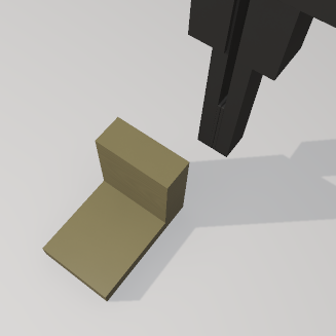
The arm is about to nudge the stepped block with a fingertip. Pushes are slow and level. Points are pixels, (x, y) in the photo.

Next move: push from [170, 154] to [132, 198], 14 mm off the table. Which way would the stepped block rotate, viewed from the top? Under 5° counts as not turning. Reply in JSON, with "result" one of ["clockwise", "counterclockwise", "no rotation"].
{"result": "no rotation"}
